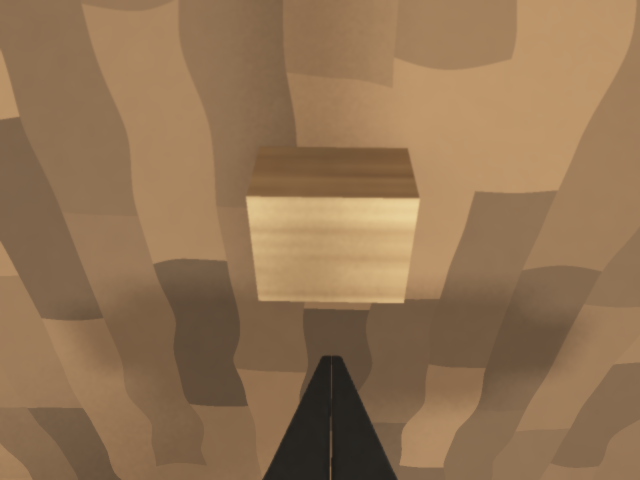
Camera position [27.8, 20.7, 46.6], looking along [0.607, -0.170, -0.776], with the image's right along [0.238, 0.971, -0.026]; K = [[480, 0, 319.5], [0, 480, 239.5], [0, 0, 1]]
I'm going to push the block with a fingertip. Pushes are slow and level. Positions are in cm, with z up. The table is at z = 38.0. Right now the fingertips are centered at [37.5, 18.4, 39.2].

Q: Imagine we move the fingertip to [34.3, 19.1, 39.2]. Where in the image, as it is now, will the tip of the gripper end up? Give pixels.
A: [328, 266]

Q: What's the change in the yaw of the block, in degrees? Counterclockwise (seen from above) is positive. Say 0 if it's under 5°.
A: 0
